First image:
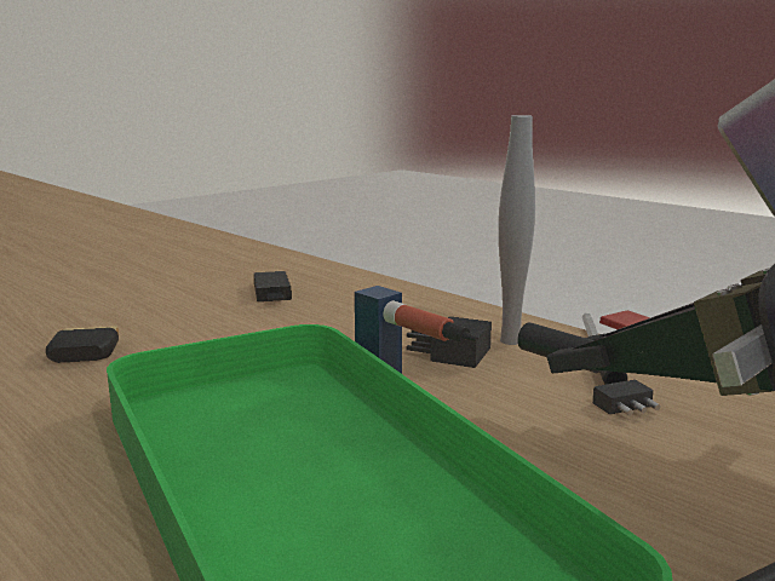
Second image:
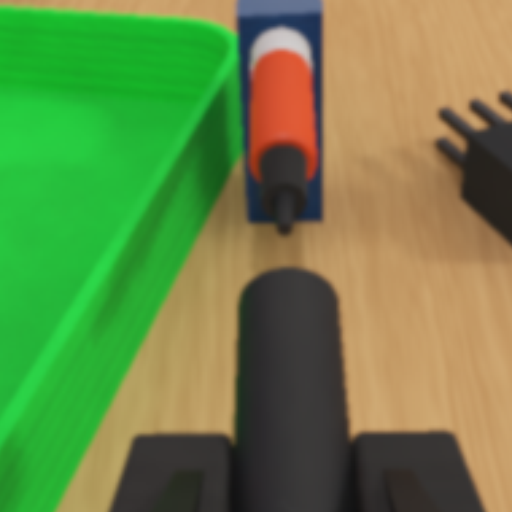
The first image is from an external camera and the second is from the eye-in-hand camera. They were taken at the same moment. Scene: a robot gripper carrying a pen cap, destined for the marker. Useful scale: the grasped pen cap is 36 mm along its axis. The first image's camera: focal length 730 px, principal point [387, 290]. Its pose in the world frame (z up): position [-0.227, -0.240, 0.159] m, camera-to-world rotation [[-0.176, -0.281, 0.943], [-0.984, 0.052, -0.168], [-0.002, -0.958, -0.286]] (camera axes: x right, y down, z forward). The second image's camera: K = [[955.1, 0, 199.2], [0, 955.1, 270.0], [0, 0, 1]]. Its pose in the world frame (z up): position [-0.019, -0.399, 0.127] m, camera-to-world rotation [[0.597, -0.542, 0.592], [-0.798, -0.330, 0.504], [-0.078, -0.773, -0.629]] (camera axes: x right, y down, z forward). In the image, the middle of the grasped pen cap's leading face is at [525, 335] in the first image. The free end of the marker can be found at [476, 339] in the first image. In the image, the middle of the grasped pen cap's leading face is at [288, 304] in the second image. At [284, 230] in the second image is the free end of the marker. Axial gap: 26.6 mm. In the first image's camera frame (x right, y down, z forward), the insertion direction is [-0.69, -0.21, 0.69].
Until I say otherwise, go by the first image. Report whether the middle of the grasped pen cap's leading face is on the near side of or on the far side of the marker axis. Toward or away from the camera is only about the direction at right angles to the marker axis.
Near side
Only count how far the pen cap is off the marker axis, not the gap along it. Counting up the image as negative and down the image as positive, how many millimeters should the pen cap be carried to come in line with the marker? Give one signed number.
+8.0 mm
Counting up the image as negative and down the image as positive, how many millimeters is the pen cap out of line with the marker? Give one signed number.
-8.0 mm
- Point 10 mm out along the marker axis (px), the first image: [494, 344]
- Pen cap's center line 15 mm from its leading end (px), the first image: [555, 344]
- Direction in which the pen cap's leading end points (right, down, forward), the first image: [-0.69, -0.21, 0.69]
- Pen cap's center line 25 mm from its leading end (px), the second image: [292, 467]
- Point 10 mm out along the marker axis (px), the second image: [285, 272]
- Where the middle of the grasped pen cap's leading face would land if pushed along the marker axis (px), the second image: [285, 181]
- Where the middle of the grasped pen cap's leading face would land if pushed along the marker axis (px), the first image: [477, 321]
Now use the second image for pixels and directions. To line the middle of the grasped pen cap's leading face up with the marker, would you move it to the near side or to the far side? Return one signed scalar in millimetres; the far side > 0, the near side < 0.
8.6
